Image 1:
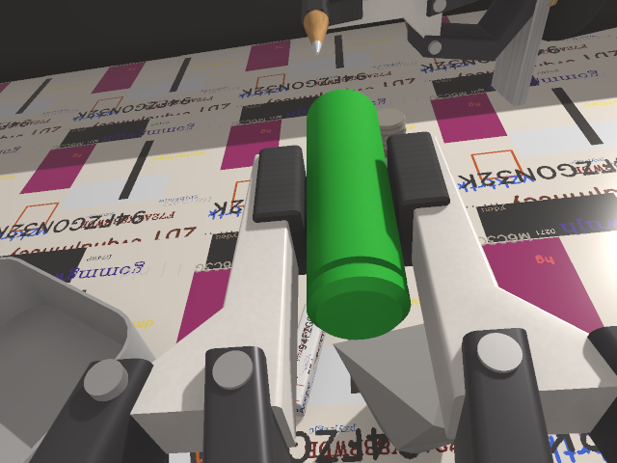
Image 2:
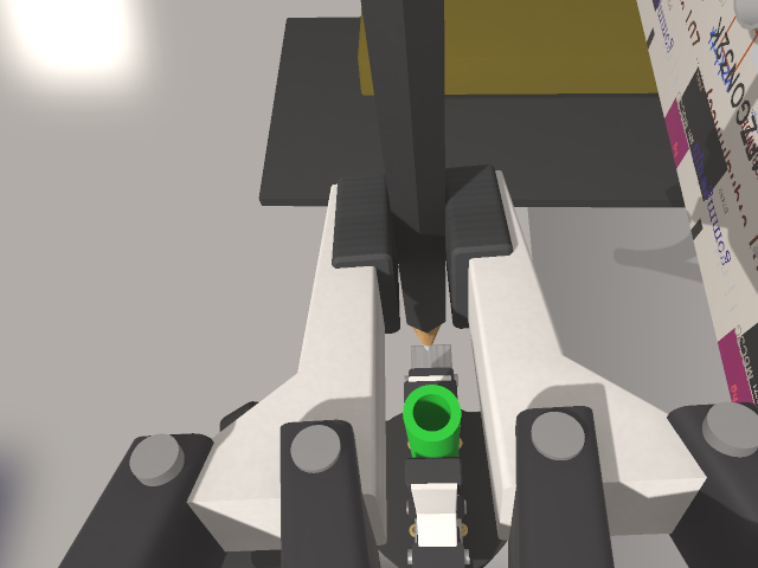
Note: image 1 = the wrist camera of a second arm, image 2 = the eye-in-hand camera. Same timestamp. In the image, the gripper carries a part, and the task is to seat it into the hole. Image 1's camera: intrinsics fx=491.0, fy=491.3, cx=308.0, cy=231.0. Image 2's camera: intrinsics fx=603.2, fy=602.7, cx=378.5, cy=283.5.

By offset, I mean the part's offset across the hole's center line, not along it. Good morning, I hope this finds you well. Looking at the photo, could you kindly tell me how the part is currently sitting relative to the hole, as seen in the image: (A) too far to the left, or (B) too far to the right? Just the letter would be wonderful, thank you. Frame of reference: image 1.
A
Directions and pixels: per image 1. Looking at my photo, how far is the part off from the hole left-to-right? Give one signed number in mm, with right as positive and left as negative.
-4.7 mm
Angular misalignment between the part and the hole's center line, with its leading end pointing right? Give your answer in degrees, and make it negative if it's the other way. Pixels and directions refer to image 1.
0
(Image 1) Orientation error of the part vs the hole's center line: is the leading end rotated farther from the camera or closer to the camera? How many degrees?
0°
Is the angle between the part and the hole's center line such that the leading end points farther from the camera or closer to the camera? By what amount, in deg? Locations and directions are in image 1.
0°
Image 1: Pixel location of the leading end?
(317, 53)
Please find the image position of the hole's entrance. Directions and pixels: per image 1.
(341, 121)
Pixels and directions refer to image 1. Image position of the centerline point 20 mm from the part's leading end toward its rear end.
(316, 19)
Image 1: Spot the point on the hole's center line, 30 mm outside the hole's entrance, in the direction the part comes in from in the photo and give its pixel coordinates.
(335, 53)
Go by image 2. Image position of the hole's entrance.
(431, 412)
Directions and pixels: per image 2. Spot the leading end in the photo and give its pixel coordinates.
(428, 348)
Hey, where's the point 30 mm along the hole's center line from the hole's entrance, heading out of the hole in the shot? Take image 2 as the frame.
(428, 372)
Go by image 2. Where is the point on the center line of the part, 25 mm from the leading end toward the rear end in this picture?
(424, 295)
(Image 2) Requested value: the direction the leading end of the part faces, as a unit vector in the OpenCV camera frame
[0.10, 0.47, 0.88]
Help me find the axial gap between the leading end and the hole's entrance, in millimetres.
31.5
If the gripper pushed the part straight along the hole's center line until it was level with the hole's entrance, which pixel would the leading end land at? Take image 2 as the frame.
(431, 394)
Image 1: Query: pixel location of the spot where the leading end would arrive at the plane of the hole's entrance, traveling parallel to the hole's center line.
(319, 123)
